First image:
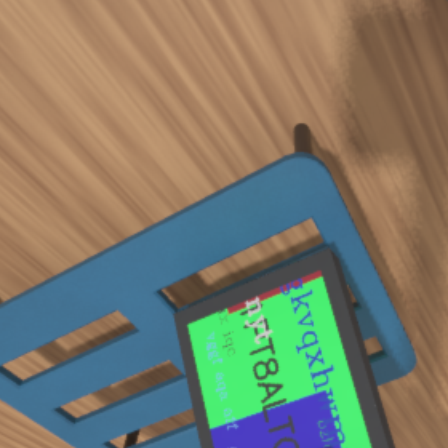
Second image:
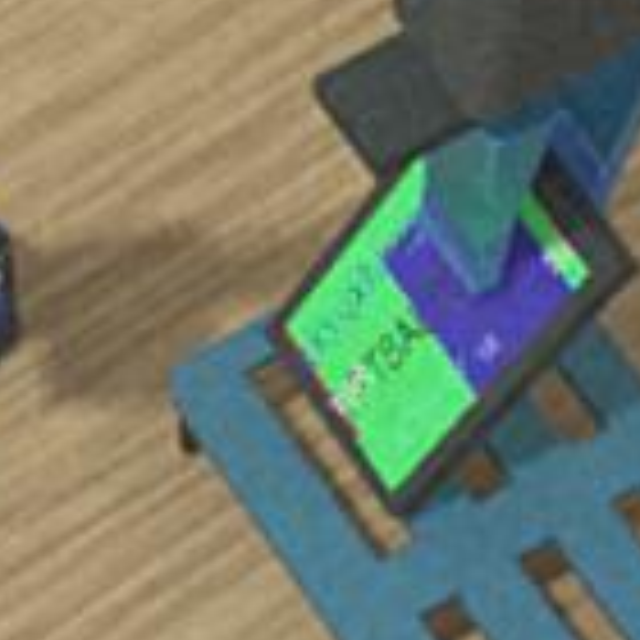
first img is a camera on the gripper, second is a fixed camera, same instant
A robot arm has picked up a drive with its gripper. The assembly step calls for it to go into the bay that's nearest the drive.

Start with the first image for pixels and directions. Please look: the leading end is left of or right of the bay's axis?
Right
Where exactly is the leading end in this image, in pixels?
(254, 286)
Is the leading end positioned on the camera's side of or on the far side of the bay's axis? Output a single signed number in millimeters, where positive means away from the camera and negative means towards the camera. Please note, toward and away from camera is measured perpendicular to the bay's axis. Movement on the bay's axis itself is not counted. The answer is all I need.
0.8
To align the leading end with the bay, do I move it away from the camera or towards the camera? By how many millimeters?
Towards, 0.8 mm
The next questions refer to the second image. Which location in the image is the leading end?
(337, 421)
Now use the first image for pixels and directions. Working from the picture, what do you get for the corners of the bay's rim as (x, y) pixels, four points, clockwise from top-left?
(156, 293), (311, 219), (326, 247), (176, 315)
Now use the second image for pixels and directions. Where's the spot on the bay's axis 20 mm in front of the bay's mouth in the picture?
(336, 408)
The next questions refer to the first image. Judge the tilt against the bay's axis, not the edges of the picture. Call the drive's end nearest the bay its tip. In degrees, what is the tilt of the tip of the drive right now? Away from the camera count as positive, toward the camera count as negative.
-28.3°
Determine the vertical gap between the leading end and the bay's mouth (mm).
5.6 mm
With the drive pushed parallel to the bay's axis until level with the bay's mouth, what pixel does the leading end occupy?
(254, 275)
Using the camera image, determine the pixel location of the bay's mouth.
(239, 271)
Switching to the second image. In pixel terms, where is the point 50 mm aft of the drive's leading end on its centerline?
(471, 263)
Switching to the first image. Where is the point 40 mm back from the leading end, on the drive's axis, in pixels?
(288, 423)
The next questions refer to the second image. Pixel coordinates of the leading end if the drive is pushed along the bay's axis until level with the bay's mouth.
(335, 434)
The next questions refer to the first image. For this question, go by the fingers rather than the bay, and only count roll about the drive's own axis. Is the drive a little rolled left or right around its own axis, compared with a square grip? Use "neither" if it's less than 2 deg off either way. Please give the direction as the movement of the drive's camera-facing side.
neither
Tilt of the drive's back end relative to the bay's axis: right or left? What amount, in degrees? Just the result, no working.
Right, 16.7 deg
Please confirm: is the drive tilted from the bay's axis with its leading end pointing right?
No
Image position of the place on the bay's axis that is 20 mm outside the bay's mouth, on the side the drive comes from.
(235, 315)
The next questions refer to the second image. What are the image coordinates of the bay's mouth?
(330, 452)
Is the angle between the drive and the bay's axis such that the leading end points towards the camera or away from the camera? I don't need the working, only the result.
Towards
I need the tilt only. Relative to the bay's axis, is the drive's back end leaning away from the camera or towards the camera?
Away
